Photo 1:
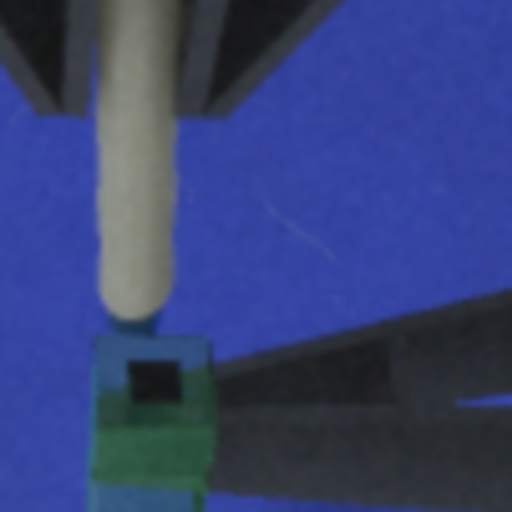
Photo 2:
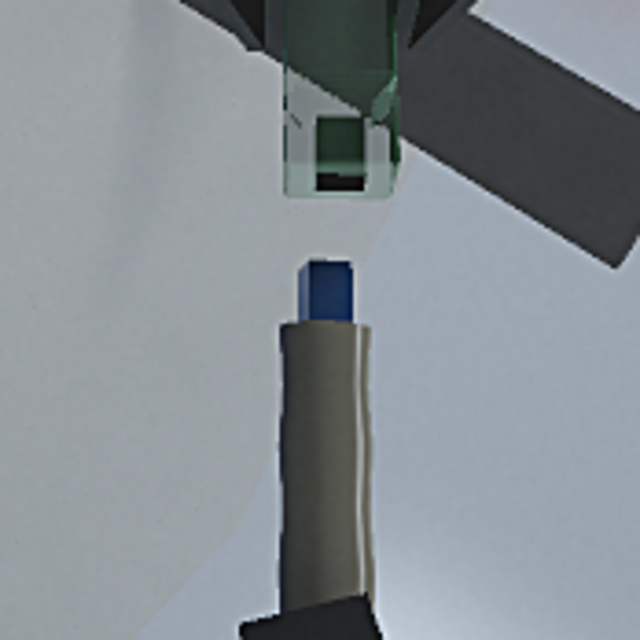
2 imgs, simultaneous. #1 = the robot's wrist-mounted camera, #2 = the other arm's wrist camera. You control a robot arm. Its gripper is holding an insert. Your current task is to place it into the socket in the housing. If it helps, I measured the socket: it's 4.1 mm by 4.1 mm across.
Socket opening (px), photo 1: (154, 381)
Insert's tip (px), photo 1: (136, 317)
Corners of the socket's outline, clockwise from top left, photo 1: (127, 359), (180, 359), (182, 404), (128, 403)
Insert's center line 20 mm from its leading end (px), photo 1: (137, 147)
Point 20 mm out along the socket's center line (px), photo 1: (170, 224)
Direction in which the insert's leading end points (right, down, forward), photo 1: [0.04, 0.63, 0.78]
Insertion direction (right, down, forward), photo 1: [-0.01, 0.63, 0.78]
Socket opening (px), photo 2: (340, 182)
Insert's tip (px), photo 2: (324, 265)
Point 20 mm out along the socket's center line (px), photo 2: (344, 422)
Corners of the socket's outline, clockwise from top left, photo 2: (316, 173), (366, 173), (363, 190), (315, 190)
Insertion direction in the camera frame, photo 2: [0.00, -0.92, 0.40]
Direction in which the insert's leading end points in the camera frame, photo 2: [0.01, -0.94, 0.35]
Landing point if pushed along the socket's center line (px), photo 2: (324, 189)
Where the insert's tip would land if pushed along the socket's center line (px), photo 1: (132, 367)

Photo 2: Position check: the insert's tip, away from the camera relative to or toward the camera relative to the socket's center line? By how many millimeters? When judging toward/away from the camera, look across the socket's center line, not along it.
Away, 1.6 mm

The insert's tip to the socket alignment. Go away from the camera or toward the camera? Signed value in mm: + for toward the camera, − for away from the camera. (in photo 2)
1.6

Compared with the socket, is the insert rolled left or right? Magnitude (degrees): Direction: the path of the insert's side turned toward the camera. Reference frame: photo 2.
Right, 13°

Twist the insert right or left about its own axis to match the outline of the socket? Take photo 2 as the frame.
Left

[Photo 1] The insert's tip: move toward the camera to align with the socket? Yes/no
Yes

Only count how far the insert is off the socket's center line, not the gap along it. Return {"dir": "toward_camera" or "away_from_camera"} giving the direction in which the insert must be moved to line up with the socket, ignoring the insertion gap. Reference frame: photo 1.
{"dir": "toward_camera"}

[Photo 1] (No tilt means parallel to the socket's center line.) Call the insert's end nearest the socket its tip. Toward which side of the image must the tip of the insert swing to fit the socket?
Left

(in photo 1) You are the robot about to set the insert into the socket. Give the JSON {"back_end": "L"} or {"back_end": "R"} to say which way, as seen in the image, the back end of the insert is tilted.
{"back_end": "L"}
